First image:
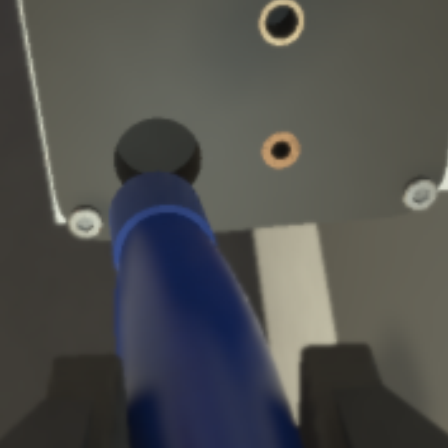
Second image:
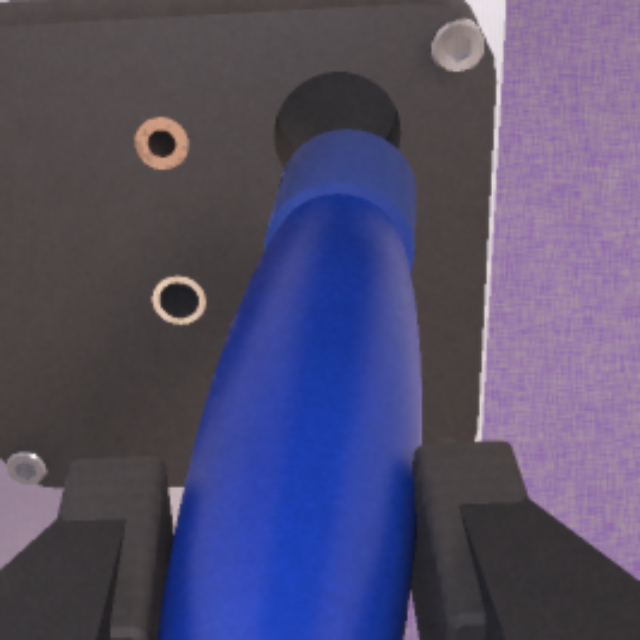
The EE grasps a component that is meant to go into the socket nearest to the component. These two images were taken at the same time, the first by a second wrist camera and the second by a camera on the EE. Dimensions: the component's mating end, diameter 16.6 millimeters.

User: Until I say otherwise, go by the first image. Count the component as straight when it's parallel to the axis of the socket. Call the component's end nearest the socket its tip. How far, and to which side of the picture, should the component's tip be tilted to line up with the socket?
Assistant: 4° to the right

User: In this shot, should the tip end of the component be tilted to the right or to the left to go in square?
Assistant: It should be tilted to the right.

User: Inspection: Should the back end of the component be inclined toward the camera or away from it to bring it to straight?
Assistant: The back end should be inclined 4° away from the camera.

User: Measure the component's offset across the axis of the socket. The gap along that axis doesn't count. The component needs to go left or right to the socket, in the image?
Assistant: Right

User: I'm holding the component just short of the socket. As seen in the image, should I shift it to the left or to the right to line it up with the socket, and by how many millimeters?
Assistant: To the right, 1.2 mm
